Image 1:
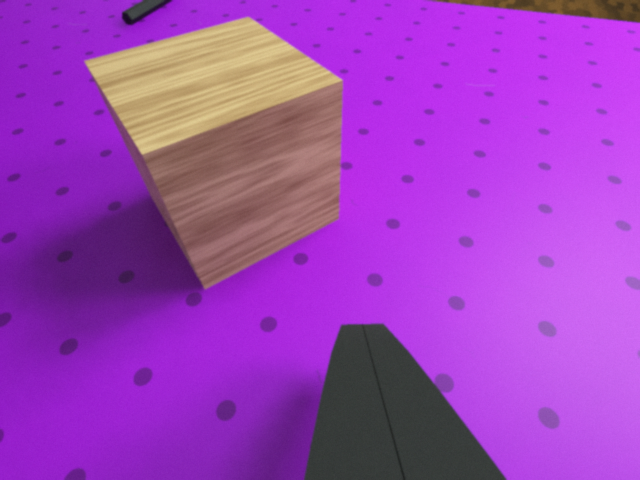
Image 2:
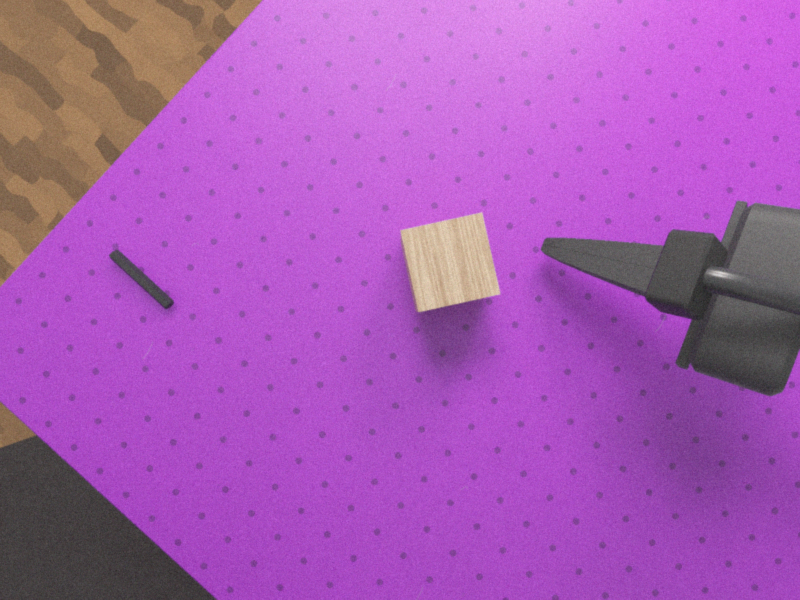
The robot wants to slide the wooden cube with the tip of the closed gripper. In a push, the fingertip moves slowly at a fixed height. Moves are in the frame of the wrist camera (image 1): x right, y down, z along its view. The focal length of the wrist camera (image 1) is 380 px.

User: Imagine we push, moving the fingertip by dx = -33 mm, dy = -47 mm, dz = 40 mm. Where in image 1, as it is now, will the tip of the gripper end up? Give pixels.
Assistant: (260, 182)

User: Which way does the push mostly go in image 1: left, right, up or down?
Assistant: up

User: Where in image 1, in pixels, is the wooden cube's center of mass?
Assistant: (227, 149)

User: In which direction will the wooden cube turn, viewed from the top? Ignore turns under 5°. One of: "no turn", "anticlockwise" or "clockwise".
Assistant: anticlockwise

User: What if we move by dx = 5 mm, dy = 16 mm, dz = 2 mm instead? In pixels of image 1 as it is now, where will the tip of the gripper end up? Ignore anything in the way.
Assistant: (379, 392)

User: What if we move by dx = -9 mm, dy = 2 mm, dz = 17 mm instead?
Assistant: (326, 327)

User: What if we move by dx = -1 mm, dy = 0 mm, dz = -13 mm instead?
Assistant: (362, 348)
